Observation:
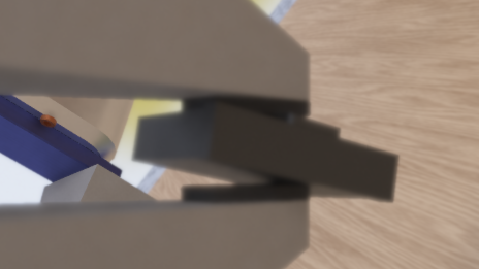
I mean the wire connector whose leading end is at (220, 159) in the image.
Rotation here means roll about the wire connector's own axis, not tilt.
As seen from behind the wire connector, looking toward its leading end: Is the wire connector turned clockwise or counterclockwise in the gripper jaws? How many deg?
clockwise, 11 degrees

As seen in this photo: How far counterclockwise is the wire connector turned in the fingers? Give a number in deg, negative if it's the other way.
-11

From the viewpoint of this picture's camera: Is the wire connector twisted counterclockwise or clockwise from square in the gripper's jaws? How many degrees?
clockwise, 11 degrees
